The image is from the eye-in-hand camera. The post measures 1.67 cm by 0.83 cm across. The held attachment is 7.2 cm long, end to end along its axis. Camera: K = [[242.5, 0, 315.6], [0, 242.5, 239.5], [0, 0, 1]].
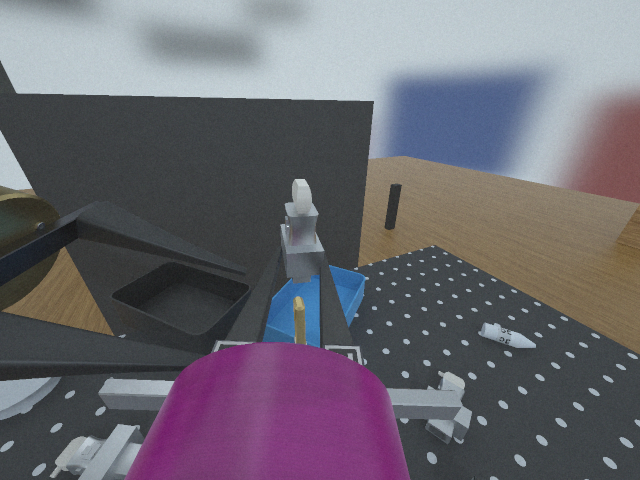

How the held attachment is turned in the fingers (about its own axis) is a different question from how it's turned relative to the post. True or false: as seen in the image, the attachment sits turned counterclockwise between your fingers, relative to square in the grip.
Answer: True
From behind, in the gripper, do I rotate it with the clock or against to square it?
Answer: with
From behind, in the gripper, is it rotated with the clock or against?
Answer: against
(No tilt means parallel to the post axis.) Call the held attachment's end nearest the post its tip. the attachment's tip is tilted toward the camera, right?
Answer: no
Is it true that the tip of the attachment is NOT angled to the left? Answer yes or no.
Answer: no
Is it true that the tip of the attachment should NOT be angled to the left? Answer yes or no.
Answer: yes
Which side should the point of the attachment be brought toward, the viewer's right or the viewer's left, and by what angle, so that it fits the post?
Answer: The viewer's right, 3°
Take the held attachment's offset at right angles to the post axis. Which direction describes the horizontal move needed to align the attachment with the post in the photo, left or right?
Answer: Left
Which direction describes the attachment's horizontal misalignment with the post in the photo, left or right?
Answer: Right
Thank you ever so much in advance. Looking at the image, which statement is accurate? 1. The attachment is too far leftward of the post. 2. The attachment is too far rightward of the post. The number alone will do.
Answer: 2
